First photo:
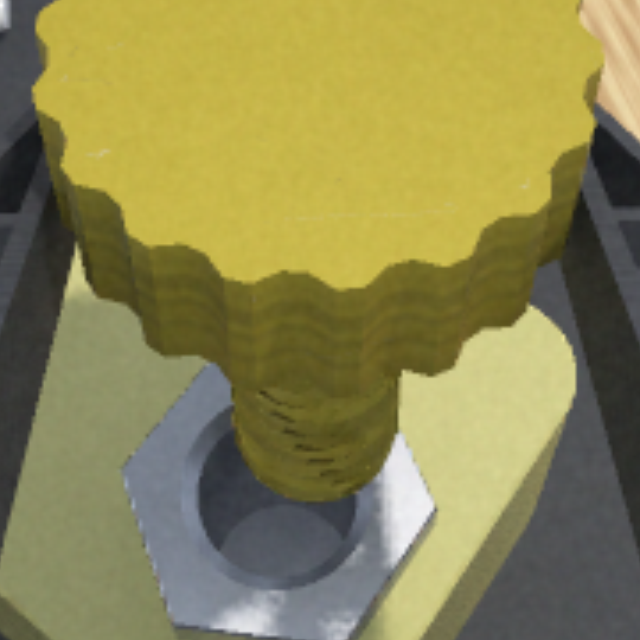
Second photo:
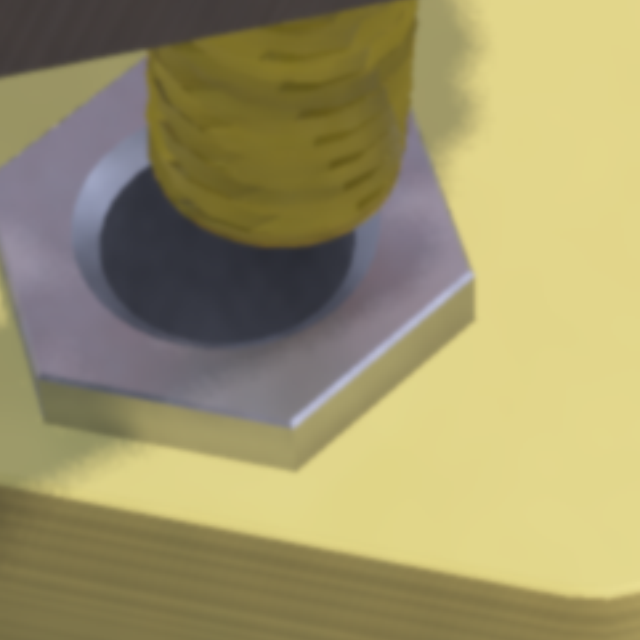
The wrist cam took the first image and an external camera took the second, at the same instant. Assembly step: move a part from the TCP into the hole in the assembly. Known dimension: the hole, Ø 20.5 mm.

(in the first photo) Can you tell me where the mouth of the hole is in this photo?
(276, 487)
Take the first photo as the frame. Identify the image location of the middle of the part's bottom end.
(315, 425)
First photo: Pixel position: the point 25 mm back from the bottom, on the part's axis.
(315, 321)
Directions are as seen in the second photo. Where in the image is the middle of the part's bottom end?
(276, 154)
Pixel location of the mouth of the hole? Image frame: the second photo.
(225, 225)
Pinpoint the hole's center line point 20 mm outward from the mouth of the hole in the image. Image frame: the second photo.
(209, 61)
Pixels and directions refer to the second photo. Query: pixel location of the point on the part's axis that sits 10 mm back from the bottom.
(280, 66)
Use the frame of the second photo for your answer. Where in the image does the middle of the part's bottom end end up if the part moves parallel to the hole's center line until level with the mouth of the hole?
(284, 258)
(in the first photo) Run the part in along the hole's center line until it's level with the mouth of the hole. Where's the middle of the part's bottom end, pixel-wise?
(315, 463)
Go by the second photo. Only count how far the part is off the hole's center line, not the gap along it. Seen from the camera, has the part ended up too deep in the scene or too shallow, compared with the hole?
Too shallow
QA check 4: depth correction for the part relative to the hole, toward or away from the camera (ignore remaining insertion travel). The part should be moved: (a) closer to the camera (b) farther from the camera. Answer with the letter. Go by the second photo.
b
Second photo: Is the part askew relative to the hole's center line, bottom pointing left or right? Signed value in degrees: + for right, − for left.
-4.7
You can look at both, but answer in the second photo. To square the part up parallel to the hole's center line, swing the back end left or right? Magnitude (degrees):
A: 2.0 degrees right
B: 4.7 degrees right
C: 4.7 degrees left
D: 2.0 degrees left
C
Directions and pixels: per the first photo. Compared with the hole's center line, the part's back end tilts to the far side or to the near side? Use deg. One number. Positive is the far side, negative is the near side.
4.8
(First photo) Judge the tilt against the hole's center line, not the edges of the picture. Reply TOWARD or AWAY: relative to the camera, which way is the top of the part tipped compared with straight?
AWAY
